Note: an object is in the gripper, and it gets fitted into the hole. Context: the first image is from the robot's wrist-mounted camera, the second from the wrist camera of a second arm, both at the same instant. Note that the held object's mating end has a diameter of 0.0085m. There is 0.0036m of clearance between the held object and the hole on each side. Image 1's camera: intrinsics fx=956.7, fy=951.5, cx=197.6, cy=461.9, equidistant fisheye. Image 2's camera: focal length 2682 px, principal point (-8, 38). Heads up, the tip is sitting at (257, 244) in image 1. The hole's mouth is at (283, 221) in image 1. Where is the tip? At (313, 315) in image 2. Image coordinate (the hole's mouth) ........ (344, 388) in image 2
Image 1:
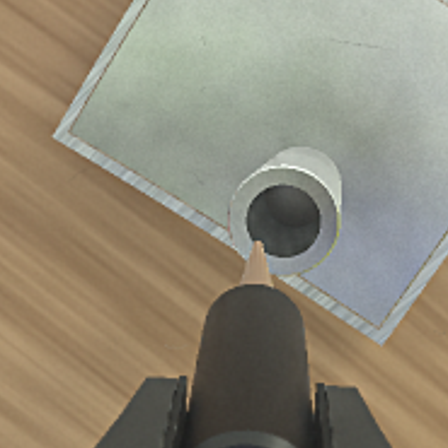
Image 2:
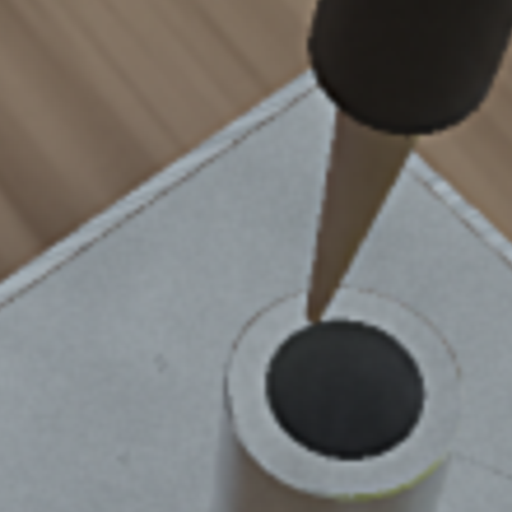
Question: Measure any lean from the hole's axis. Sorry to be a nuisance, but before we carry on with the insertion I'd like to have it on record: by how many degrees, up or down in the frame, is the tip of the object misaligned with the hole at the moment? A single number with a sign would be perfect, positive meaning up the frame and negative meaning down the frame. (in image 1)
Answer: +6°
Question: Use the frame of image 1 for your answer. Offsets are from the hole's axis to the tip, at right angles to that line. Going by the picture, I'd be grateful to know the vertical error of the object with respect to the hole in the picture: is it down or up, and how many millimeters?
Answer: Down, 2.7 mm
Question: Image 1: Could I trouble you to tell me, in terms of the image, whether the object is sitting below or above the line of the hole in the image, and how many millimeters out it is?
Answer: Below, 2.7 mm
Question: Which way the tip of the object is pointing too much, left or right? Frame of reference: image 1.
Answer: It points too much to the left.
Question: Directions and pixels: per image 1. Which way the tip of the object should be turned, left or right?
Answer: It should be turned to the right.
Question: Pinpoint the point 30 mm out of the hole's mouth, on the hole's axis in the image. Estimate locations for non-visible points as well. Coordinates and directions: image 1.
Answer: (273, 241)
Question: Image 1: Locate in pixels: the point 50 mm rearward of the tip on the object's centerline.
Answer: (254, 328)
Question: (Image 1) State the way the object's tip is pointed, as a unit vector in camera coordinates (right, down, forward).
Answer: [0.07, -0.46, 0.89]
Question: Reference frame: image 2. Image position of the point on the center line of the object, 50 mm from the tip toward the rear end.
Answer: (399, 59)
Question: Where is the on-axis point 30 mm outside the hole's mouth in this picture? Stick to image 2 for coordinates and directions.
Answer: (376, 228)
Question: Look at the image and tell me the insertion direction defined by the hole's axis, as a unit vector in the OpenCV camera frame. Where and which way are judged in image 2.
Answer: [0.01, 0.59, 0.81]
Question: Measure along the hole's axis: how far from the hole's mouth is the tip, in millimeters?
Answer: 16.5 mm
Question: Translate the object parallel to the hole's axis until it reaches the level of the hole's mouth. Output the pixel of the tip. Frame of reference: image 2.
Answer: (299, 399)
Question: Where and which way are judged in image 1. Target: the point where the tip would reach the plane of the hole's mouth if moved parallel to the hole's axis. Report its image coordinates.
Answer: (264, 233)
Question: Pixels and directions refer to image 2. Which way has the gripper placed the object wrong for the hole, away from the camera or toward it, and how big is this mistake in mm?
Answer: Toward the camera, 2.2 mm.
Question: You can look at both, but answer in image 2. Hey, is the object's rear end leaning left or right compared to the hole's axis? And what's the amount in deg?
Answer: Right, 4 degrees
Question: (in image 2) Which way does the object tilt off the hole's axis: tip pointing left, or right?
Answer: Left
